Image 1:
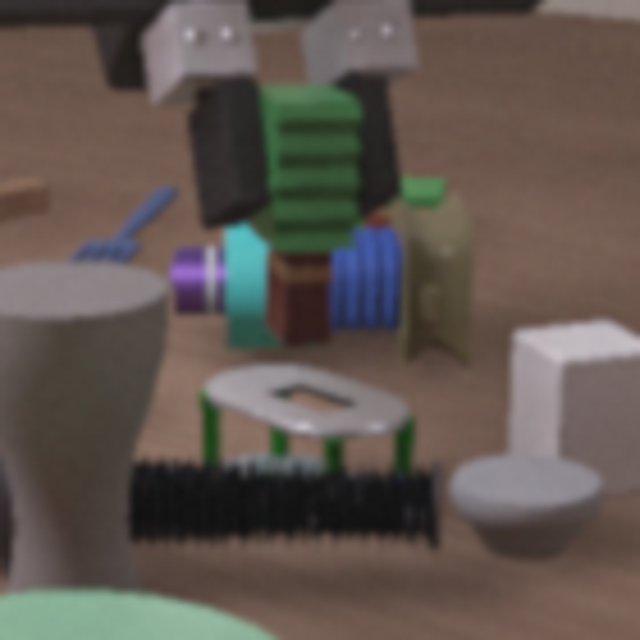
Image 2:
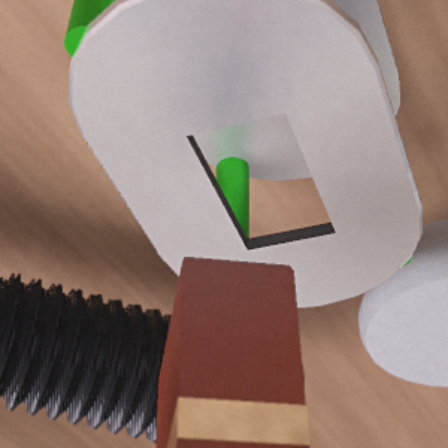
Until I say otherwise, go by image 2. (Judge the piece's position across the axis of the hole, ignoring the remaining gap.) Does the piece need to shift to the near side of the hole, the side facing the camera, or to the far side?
near
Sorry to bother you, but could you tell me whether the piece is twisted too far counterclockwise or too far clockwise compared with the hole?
Clockwise
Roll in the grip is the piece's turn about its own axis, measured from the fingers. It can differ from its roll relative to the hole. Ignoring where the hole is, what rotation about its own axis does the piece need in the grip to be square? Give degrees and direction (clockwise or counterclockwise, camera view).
10° counterclockwise
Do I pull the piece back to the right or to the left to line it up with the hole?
right
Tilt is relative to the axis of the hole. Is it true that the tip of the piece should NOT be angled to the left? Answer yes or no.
yes
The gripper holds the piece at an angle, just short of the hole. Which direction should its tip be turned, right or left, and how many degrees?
Right, 2 degrees
